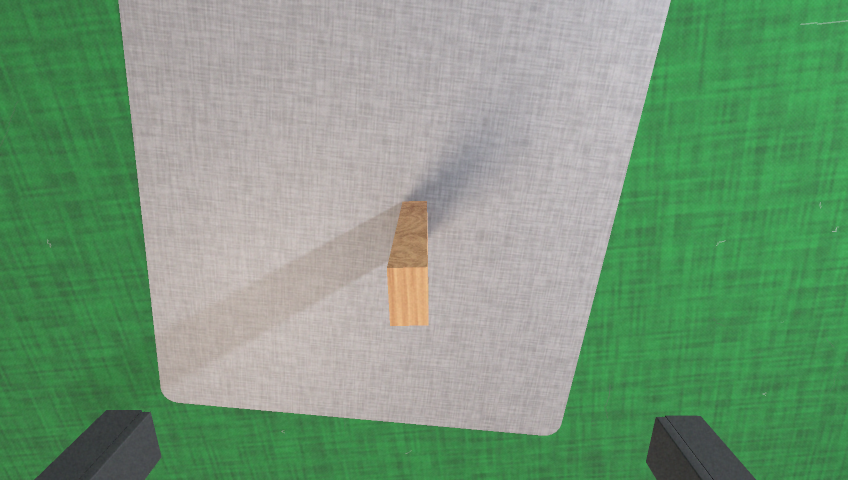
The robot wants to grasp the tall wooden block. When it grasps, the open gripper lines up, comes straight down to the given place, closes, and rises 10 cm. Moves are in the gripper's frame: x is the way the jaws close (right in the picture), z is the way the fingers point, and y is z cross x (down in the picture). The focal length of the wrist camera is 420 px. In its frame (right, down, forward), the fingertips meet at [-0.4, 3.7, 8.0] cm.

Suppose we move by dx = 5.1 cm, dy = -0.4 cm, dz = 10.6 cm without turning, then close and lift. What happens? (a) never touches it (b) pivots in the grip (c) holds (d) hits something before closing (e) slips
d

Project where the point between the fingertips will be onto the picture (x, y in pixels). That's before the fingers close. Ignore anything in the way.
[535, 243]

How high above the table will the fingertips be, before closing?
4.3 cm
